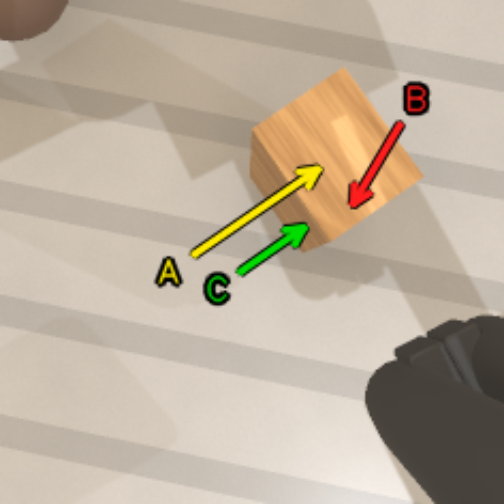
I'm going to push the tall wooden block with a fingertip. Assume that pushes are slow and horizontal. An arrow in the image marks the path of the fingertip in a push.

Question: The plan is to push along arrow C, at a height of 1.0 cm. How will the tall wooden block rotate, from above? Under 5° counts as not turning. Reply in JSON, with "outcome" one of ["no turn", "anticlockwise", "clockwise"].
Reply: {"outcome": "anticlockwise"}

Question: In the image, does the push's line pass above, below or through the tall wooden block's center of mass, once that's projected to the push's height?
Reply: Below it

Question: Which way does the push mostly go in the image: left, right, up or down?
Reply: right
